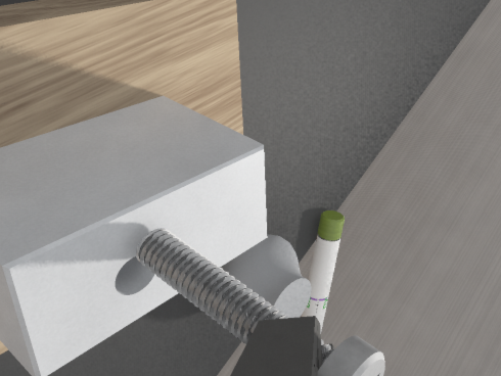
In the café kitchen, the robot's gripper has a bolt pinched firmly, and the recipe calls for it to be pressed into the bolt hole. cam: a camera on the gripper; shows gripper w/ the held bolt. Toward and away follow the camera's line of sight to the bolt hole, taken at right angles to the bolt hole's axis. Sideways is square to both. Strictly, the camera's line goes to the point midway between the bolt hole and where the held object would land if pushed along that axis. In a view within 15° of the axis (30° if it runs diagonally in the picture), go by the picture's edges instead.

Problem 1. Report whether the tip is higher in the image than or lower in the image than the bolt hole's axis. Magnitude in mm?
8 mm higher
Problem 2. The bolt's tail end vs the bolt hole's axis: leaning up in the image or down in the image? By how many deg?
0°
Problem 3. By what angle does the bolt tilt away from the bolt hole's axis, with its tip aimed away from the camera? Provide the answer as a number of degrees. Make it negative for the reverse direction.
-5
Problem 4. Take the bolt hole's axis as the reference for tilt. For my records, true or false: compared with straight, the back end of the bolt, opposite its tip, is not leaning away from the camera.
False
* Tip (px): (152, 245)
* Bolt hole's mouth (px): (136, 274)
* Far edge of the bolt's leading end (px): (162, 252)
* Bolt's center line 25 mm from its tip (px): (220, 295)
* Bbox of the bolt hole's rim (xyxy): [115, 254, 156, 295]
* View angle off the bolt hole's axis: 46°
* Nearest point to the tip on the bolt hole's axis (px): (141, 278)
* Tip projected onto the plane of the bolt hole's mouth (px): (147, 241)
